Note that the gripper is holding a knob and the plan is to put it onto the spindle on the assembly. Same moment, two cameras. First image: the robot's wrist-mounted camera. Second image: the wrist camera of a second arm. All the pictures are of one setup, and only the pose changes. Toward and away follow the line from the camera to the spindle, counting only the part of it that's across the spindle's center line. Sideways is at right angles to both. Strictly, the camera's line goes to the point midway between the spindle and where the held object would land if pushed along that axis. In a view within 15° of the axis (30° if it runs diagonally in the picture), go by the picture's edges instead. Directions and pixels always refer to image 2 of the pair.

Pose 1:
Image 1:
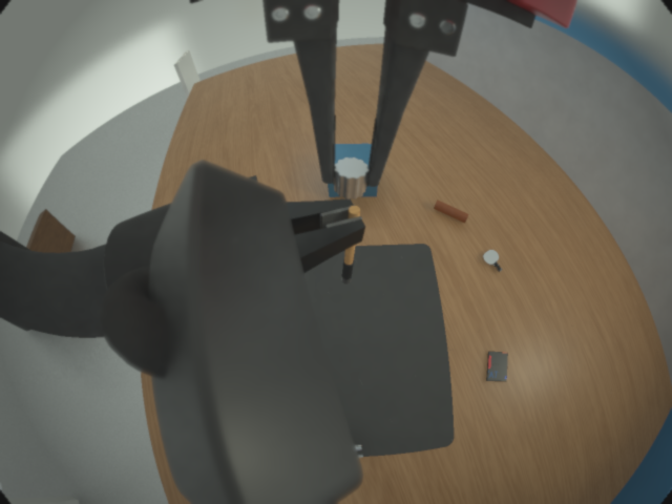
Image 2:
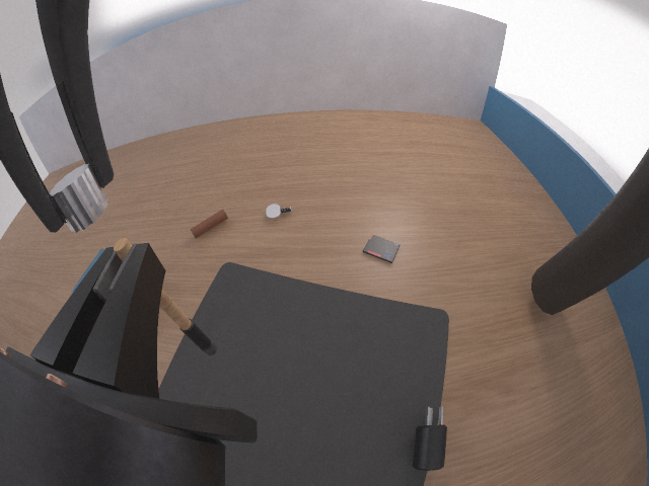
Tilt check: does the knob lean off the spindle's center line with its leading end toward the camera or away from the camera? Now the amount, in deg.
0.0°
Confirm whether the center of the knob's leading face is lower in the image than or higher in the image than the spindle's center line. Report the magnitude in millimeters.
lower, 3 mm
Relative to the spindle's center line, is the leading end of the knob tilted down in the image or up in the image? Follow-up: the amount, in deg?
0.0°
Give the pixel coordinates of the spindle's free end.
[120, 244]
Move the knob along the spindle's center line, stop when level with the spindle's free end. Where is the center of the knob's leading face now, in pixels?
[113, 251]
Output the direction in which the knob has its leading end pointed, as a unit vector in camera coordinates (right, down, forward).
[0.04, 0.70, 0.71]

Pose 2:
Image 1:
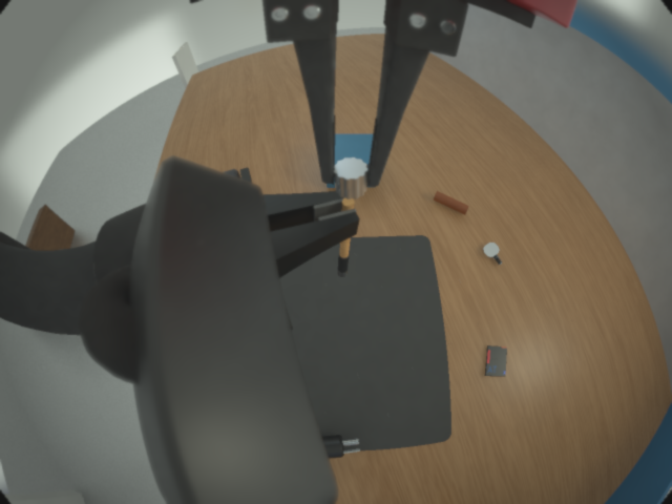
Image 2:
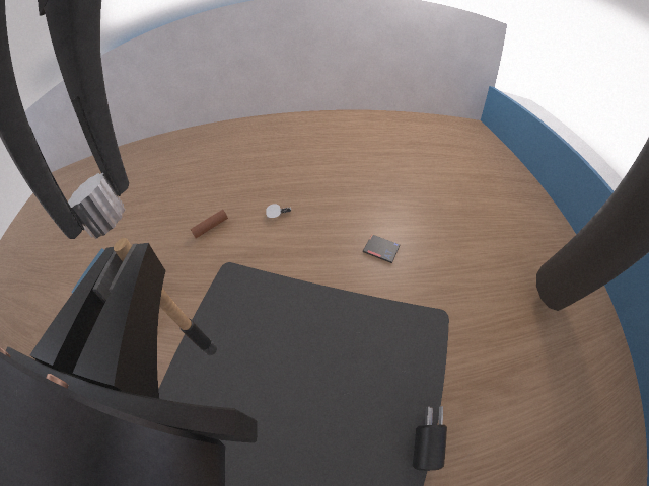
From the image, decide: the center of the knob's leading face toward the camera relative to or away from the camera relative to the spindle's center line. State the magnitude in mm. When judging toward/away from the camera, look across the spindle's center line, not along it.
away, 1 mm
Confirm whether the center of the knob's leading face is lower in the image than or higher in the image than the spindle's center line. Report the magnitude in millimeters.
higher, 1 mm
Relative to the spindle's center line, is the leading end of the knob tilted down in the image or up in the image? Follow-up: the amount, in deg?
up, 4.8°
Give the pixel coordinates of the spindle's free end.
[120, 244]
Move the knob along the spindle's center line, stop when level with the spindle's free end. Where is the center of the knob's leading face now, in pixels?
[121, 242]
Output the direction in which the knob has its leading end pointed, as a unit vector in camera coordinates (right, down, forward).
[0.07, 0.64, 0.77]

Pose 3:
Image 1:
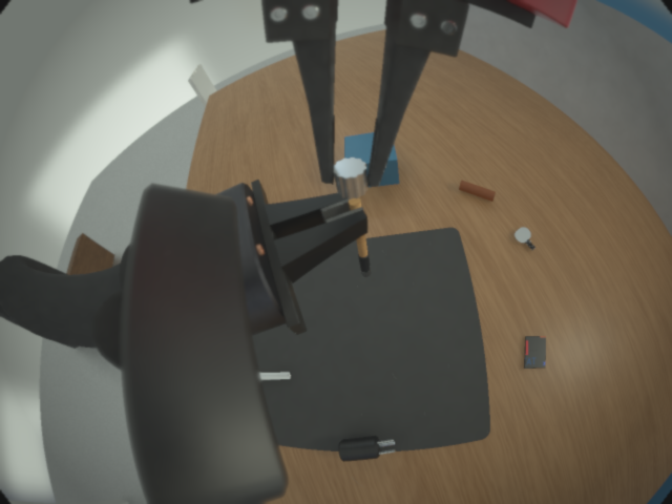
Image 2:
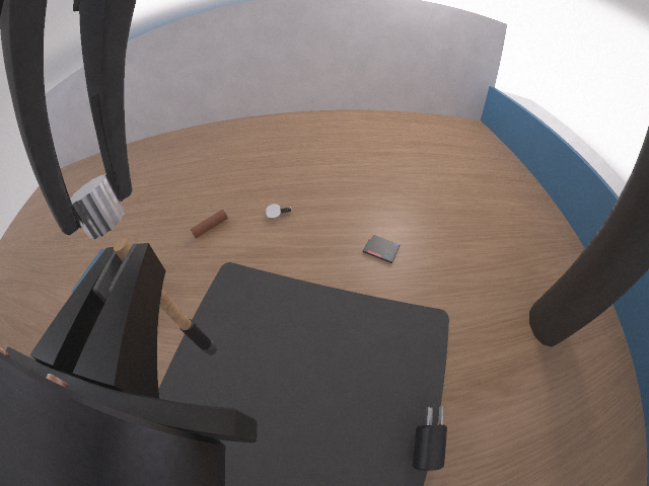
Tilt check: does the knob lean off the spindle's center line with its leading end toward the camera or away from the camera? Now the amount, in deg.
toward, 3.4°
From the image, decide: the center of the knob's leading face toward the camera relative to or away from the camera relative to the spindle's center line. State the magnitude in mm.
0 mm
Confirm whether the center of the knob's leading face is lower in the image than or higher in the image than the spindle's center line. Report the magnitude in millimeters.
0 mm
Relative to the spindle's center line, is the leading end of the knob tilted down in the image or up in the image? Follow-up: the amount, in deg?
down, 0.2°
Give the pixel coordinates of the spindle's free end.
[120, 244]
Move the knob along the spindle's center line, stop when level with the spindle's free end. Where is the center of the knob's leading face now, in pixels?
[120, 244]
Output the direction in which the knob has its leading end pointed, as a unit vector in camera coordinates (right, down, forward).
[0.08, 0.72, 0.69]

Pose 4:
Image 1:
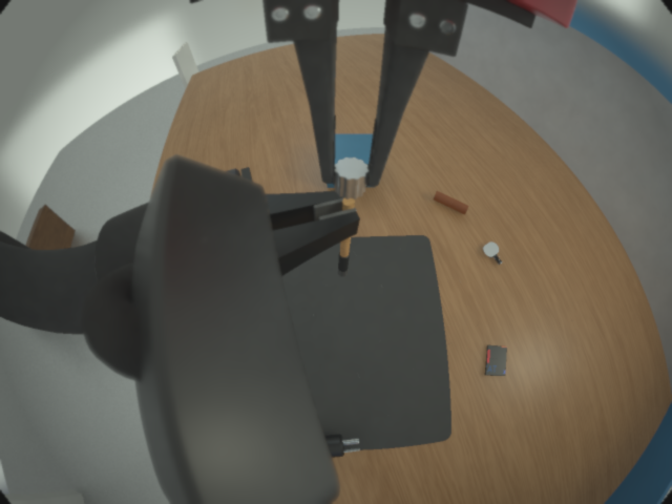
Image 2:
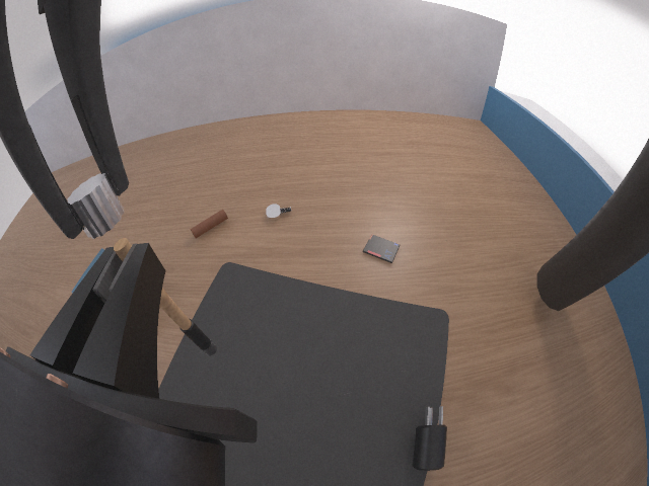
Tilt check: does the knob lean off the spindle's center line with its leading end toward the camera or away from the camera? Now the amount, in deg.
0.0°
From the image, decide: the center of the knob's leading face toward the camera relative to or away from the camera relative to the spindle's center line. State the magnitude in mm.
0 mm
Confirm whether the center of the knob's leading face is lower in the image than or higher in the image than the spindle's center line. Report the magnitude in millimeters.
0 mm
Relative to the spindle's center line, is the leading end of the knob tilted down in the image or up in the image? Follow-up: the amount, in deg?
0.0°
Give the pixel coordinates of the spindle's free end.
[120, 244]
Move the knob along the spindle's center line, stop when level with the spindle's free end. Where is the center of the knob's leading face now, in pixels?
[120, 244]
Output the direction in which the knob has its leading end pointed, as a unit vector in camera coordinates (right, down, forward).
[0.04, 0.70, 0.71]

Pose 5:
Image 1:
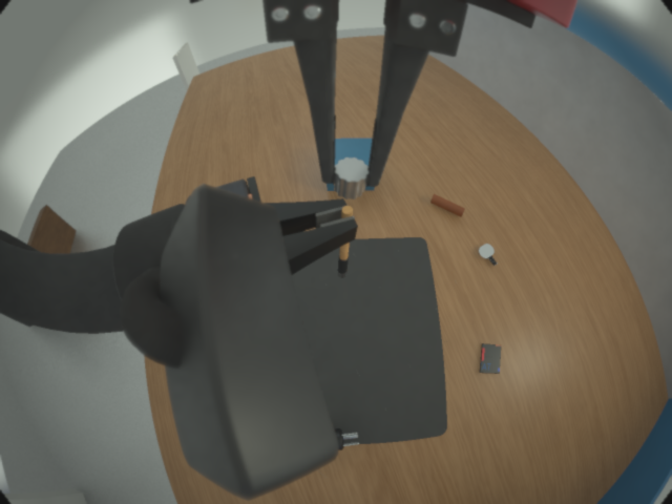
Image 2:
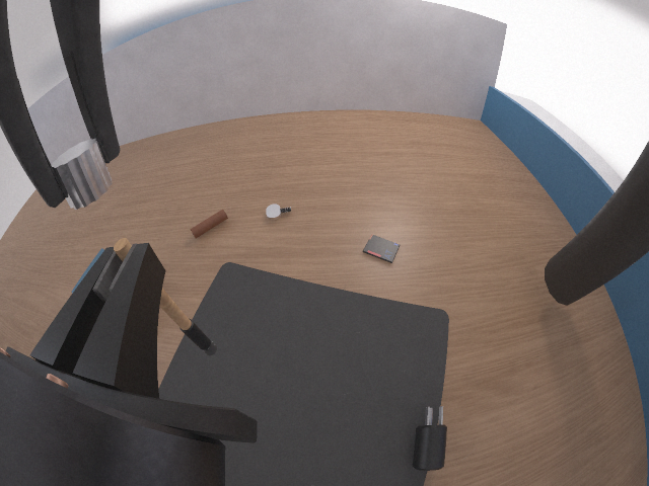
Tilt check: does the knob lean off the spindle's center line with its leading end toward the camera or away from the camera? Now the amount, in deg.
away, 4.7°
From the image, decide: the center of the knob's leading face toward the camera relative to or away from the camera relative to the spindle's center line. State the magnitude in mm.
toward, 4 mm
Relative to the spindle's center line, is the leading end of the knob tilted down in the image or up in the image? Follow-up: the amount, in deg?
down, 3.3°
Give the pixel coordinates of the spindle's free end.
[120, 244]
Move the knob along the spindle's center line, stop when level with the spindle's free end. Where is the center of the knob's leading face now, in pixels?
[124, 247]
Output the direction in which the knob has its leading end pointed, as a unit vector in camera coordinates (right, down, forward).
[-0.06, 0.70, 0.71]

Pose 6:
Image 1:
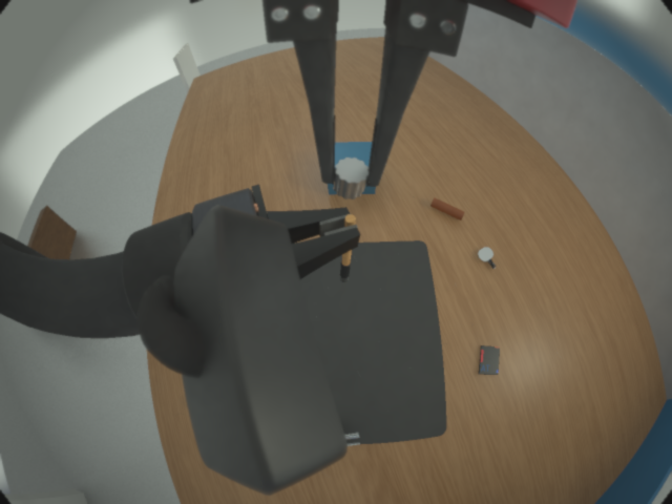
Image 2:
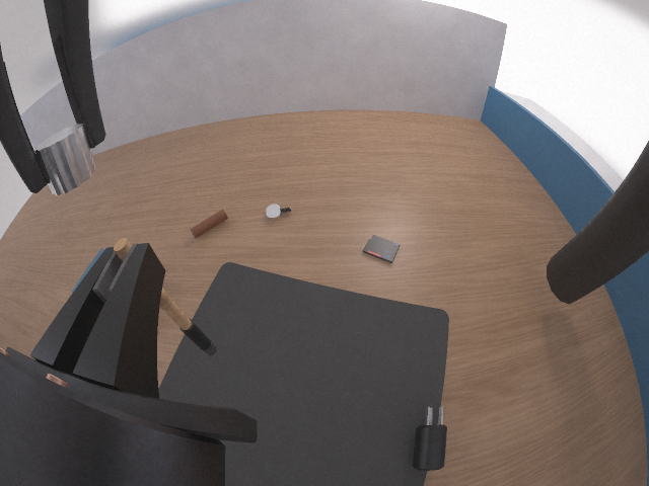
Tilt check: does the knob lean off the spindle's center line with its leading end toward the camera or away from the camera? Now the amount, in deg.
away, 6.4°
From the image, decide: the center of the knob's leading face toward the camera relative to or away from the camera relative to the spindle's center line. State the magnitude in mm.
toward, 3 mm
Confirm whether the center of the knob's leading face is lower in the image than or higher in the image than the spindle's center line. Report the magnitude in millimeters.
lower, 2 mm
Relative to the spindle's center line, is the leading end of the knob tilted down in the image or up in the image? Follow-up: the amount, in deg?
down, 6.0°
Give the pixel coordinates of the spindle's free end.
[120, 244]
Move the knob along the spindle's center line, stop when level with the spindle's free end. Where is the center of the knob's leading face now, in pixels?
[118, 251]
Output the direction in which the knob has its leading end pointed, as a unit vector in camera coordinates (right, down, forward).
[-0.11, 0.72, 0.69]
